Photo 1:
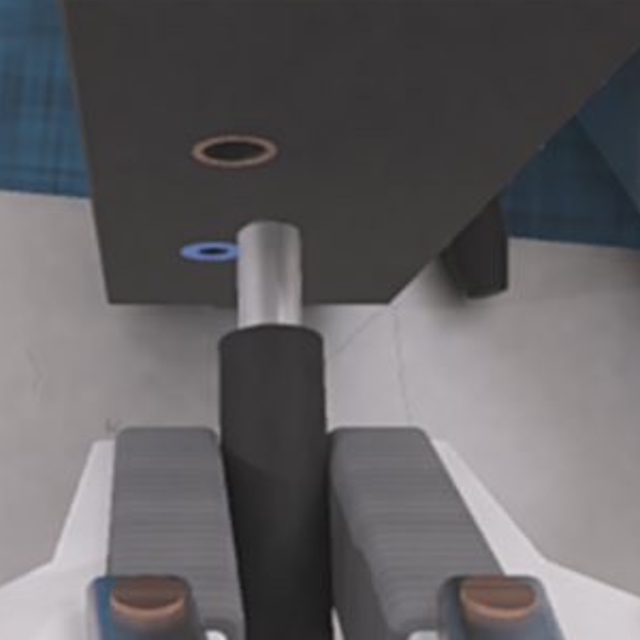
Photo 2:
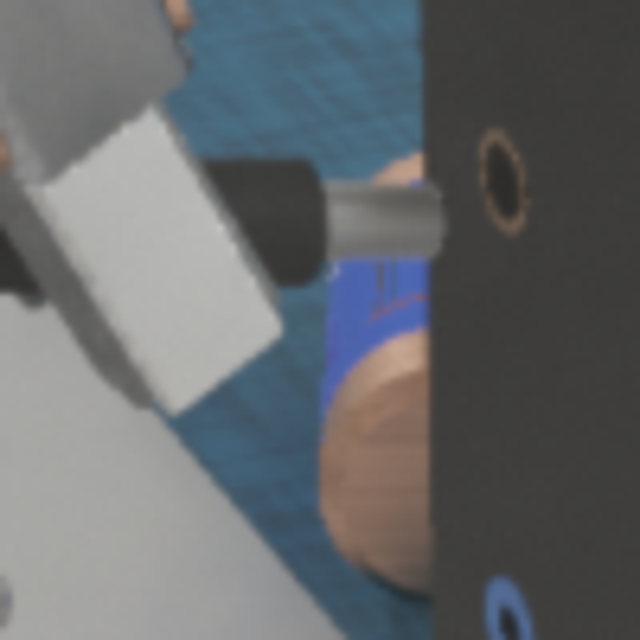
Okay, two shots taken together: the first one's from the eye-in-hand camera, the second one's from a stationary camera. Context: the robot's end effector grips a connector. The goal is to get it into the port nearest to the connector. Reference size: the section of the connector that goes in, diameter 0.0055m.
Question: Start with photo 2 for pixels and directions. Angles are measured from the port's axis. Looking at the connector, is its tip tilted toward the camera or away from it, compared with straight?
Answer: away
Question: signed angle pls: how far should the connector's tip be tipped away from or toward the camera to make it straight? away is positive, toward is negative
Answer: -5°
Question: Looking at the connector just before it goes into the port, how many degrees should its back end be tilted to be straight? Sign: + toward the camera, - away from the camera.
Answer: -5°
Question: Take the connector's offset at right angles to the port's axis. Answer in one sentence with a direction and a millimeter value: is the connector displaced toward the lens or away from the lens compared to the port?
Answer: It is displaced 3 mm toward the lens.
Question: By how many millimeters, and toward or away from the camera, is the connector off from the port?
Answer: 3 mm toward the camera.
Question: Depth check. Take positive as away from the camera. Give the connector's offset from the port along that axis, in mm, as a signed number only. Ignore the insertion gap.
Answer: -3
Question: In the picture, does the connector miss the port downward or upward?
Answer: It misses downward in the picture.
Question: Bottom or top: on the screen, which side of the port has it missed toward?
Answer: bottom
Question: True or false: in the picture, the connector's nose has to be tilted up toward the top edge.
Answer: True
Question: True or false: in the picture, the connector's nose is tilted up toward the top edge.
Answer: False
